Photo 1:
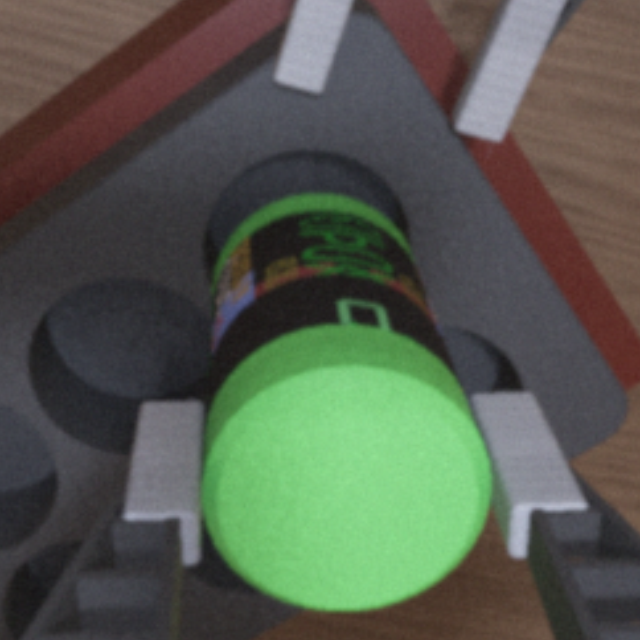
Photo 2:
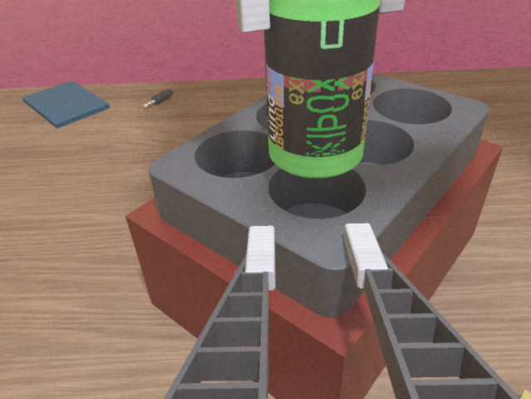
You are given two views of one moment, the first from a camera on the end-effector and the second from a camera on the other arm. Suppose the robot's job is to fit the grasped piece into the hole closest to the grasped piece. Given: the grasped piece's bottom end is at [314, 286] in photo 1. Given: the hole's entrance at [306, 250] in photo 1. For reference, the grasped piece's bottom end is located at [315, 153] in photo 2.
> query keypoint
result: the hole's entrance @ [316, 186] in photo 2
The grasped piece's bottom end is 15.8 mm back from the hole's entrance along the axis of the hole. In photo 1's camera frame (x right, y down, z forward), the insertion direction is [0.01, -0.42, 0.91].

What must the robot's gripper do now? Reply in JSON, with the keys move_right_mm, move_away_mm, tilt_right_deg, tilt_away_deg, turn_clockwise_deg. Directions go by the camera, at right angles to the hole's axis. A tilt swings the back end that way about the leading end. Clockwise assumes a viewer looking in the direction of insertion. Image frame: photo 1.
{"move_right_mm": -0.5, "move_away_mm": -1.2, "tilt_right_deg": 0, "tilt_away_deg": 0, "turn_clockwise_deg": 0}
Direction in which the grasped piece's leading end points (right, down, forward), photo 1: [0.01, -0.42, 0.91]
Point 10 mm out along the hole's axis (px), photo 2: [317, 167]
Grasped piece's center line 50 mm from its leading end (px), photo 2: [319, 27]
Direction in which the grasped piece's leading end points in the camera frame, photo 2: [0.04, 0.78, 0.63]
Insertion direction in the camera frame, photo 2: [0.04, 0.78, 0.63]
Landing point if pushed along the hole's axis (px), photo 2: [314, 185]
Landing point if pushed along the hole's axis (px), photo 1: [310, 256]
